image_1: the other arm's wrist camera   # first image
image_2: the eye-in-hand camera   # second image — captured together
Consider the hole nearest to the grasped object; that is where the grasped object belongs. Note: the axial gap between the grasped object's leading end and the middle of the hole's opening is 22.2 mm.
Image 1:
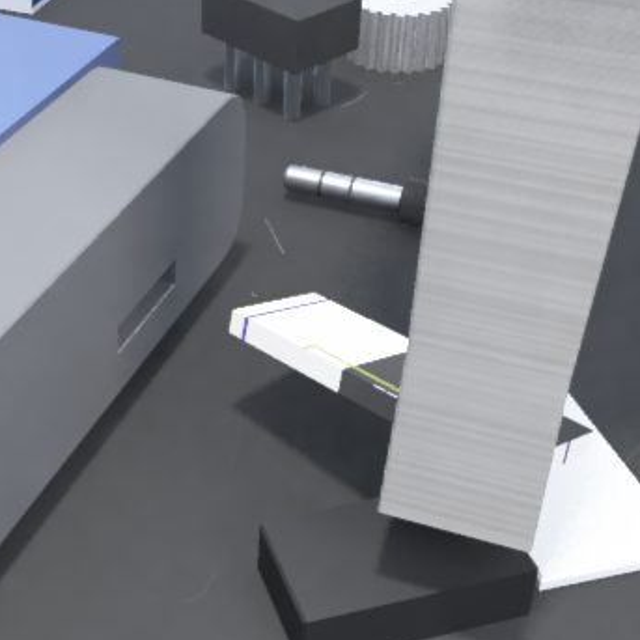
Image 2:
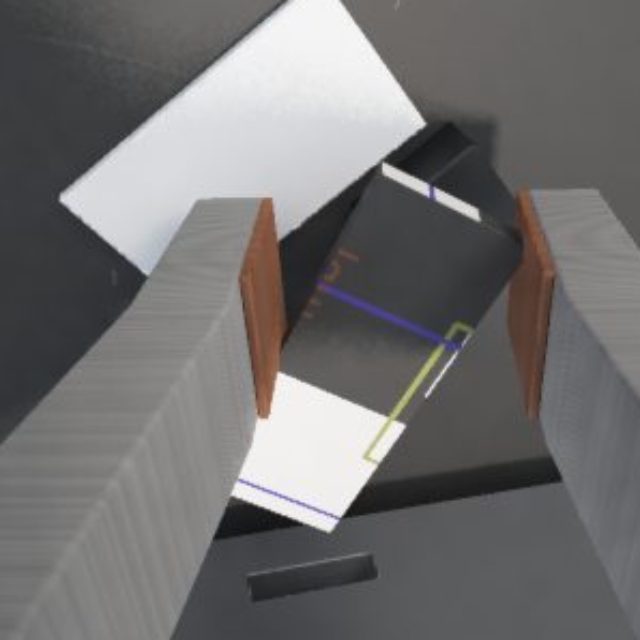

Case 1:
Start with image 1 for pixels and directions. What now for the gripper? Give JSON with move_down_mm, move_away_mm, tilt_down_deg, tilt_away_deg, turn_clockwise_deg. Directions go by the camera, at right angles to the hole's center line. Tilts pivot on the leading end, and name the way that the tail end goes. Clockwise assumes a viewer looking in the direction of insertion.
{"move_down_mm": 5.2, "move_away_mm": -6.7, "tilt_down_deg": -10, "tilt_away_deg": 21, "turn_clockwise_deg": -18}
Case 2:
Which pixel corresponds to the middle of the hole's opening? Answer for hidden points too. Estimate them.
(147, 304)
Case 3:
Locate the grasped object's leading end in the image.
(272, 311)
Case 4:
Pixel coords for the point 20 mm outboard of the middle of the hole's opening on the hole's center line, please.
(244, 332)
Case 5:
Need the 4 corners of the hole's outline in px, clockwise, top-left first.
(174, 260), (174, 283), (119, 351), (118, 327)
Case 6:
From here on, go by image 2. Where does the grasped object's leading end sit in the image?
(269, 499)
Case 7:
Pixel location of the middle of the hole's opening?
(313, 576)
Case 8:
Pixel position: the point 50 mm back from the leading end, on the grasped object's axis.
(414, 272)
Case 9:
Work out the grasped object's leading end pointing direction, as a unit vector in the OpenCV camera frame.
[-0.45, 0.76, 0.47]
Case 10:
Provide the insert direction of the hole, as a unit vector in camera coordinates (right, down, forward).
[-0.06, 0.84, 0.54]
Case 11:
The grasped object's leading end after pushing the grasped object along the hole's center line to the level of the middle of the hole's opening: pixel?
(268, 583)
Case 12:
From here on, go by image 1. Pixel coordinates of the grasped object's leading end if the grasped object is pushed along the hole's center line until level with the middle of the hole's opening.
(167, 282)
